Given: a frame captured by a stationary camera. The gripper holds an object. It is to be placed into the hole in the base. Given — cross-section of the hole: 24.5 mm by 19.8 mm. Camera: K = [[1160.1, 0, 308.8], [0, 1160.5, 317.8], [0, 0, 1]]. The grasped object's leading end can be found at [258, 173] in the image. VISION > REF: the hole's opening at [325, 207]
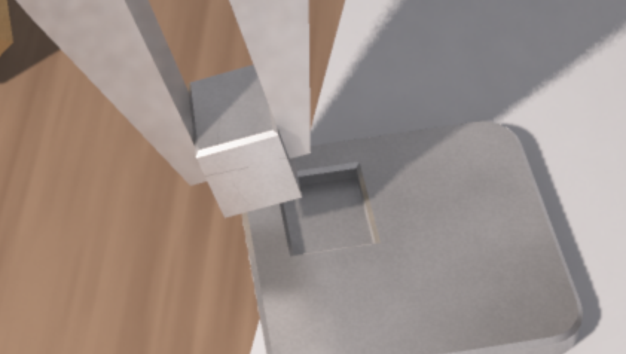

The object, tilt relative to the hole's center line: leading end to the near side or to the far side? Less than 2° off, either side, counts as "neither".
neither
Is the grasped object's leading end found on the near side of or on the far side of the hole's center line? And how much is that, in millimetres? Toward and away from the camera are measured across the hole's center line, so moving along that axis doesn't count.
1.8 mm to the near side
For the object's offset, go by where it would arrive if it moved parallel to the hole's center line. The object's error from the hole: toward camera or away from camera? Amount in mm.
Toward camera, 1.8 mm.
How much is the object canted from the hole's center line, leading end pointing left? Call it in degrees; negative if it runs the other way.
-11.4
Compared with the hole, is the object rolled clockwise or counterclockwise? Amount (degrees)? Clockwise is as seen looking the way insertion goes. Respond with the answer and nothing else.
1.3° clockwise
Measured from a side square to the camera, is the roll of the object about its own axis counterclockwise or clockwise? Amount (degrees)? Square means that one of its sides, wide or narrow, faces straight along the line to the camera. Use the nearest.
9.9° clockwise
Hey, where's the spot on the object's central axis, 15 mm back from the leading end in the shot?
[240, 129]
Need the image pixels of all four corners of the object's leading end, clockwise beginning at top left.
[220, 149], [286, 131], [298, 197], [229, 216]
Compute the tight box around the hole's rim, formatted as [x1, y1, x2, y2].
[278, 165, 375, 252]
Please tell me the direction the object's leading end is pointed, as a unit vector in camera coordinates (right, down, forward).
[0.23, 0.54, 0.81]
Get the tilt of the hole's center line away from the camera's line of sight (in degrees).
40.5
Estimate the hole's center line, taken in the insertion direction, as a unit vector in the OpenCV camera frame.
[0.03, 0.57, 0.82]
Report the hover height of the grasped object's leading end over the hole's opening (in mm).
16.0
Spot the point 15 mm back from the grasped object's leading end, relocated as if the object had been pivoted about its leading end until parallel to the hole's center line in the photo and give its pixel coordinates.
[253, 127]
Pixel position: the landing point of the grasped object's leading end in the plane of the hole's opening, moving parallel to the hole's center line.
[262, 217]
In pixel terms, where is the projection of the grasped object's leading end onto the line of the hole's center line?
[324, 162]
